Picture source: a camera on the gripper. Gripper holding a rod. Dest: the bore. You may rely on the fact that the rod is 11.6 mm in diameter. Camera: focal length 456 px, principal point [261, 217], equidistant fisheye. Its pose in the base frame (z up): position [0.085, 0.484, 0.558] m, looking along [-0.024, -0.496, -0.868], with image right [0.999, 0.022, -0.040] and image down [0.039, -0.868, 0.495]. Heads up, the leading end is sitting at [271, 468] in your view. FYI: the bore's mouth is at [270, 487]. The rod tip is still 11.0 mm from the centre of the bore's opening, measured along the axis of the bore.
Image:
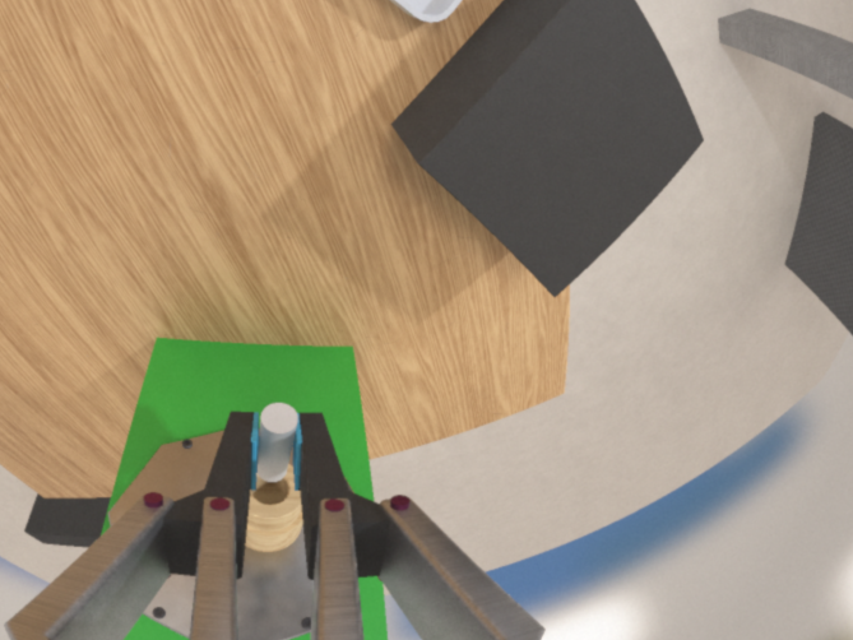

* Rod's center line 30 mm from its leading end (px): [277, 430]
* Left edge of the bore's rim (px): [251, 486]

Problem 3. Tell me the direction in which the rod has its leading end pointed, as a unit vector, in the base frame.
[-0.03, -1.00, -0.06]
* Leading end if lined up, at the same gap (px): [271, 475]
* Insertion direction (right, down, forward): [-0.02, 0.87, 0.50]

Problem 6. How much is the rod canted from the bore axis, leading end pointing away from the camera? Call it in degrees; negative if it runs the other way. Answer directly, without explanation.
3

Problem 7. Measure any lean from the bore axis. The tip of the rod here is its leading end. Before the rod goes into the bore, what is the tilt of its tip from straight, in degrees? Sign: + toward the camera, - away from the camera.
-3°

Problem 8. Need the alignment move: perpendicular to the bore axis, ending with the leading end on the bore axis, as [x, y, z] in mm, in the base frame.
[-0.1, 0.0, 2.9]

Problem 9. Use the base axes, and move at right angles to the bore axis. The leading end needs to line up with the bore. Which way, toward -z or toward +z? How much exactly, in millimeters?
+z, 2.9 mm

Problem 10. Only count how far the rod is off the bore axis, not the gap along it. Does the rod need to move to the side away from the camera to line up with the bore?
No

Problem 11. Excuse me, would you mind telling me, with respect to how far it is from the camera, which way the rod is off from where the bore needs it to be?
Too far from the camera

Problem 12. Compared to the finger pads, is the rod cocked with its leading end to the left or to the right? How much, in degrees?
Left, 3°
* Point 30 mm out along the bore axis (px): [273, 450]
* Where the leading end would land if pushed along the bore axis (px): [270, 481]
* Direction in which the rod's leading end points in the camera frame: [-0.05, 0.84, 0.54]

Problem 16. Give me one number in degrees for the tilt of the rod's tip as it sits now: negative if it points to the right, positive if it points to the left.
+2°

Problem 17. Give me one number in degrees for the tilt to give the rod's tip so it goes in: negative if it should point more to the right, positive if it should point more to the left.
-2°

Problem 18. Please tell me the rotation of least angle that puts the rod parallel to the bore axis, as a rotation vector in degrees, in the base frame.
[-3, 0, 2]

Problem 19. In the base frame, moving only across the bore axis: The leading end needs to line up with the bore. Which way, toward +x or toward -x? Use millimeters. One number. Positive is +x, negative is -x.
-0.1
